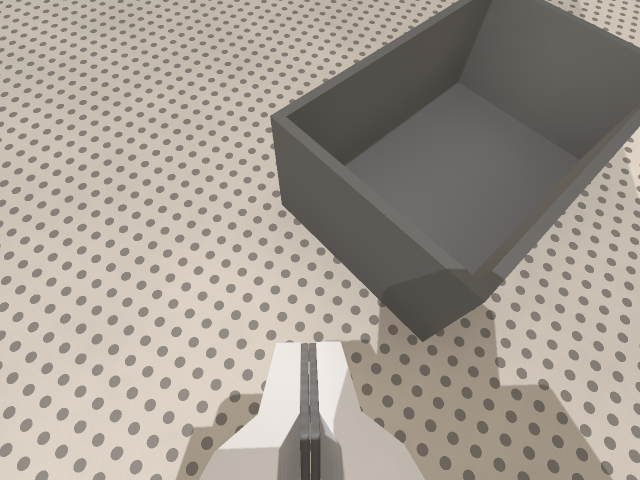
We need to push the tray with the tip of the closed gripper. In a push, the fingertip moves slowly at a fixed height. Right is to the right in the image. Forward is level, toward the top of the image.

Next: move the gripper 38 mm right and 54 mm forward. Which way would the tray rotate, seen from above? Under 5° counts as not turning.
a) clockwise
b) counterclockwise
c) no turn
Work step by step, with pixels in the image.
The push goes from (309, 370) to (417, 209).
In the image, it goes mostly up.
The center of mass is at (457, 155). Projected to the push's height, it's at (475, 122).
The push's line passes through the center of mass.
Pushing up, through the center of mass, slides it with almost no turn.
Answer: c
